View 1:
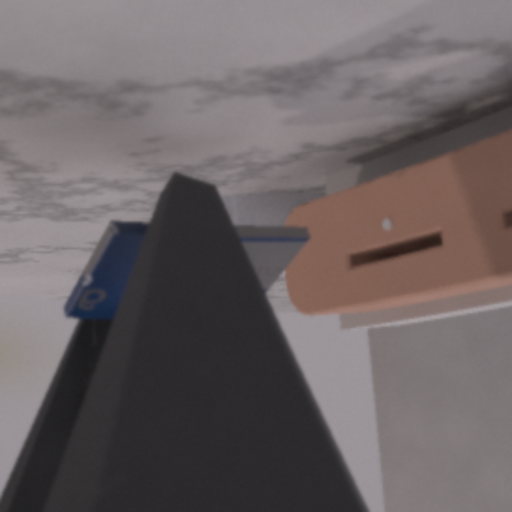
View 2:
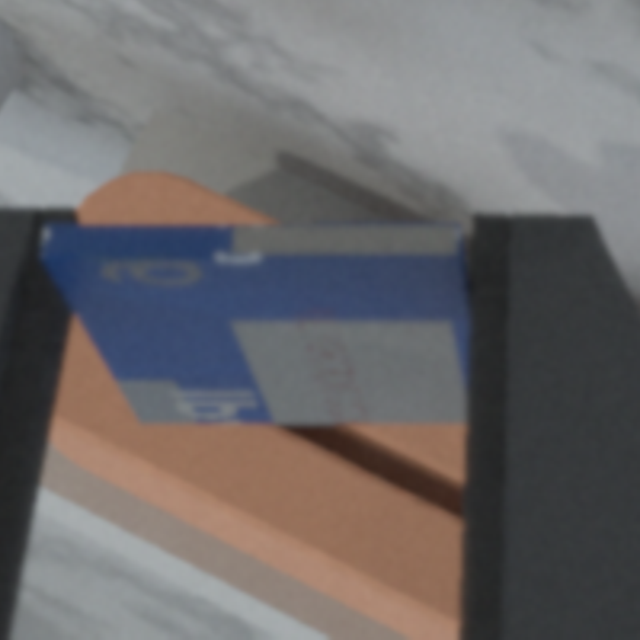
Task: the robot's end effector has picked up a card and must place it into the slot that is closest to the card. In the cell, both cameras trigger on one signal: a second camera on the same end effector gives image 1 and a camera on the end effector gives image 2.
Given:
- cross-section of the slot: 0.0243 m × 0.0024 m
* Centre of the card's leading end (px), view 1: (275, 274)
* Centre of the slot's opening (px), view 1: (391, 250)
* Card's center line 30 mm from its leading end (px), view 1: (98, 272)
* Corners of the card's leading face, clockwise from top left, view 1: (307, 226), (311, 237), (247, 317), (243, 306)
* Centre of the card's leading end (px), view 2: (314, 409)
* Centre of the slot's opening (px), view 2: (390, 463)
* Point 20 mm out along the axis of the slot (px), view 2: (378, 396)
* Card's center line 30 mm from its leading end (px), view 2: (255, 252)
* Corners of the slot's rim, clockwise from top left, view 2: (259, 380), (539, 520), (525, 550), (244, 409)
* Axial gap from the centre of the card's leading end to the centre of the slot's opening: 22.1 mm
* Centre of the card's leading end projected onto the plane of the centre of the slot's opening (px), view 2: (335, 482)
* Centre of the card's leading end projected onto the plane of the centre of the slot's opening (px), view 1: (381, 270)
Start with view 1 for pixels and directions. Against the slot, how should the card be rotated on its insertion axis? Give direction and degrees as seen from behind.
Clockwise 24.7°
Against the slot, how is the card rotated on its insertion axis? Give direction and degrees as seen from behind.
Anticlockwise 24.7°
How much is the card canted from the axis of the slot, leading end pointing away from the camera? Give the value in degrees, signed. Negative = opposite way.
-3.9
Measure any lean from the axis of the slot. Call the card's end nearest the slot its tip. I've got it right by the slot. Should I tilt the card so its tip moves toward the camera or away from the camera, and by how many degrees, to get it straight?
Tip away from the camera, 3.9°
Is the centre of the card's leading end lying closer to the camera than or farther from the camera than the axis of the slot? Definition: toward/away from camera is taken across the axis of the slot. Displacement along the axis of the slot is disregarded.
Farther
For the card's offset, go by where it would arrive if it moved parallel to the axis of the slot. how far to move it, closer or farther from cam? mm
closer, 2.8 mm
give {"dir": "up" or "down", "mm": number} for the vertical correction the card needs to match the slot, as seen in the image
{"dir": "up", "mm": 3.5}
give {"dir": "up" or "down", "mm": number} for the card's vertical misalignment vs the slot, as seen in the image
{"dir": "down", "mm": 3.5}
